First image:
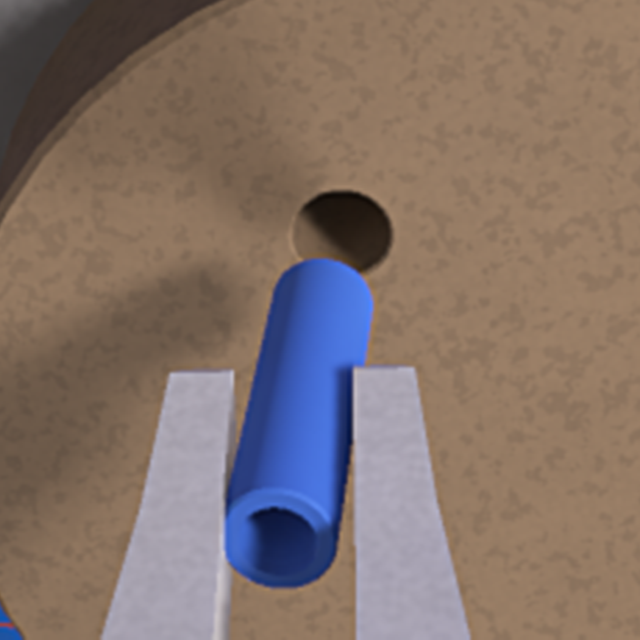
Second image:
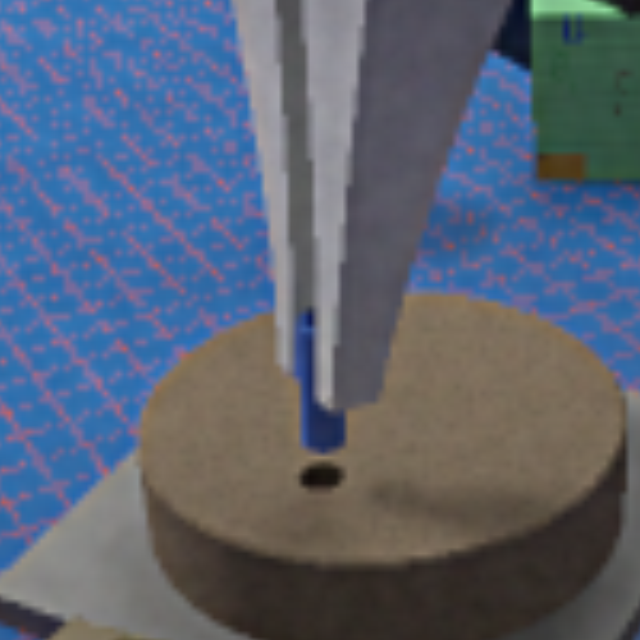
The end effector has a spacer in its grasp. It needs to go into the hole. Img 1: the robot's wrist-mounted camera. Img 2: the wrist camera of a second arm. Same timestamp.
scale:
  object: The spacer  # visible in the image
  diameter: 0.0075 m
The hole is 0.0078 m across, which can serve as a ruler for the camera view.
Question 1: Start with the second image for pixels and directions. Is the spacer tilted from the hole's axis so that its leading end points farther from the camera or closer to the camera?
Farther
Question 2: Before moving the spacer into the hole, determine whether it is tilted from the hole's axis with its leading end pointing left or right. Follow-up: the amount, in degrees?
Left, 2.5 degrees
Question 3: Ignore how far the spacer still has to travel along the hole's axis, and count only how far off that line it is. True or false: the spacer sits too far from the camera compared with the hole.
False
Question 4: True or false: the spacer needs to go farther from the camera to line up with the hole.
True
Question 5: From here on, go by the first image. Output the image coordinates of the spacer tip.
[322, 303]
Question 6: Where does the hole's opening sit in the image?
[341, 235]
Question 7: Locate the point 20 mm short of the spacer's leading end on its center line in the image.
[286, 495]
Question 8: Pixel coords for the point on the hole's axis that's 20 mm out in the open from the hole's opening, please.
[341, 408]
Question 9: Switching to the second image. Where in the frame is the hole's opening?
[322, 475]
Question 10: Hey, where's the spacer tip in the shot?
[324, 438]
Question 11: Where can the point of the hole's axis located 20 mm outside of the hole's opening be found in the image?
[313, 374]
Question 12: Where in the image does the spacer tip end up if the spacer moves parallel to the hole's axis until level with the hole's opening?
[327, 479]
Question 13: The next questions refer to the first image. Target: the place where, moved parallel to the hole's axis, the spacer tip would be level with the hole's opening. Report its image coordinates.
[323, 237]
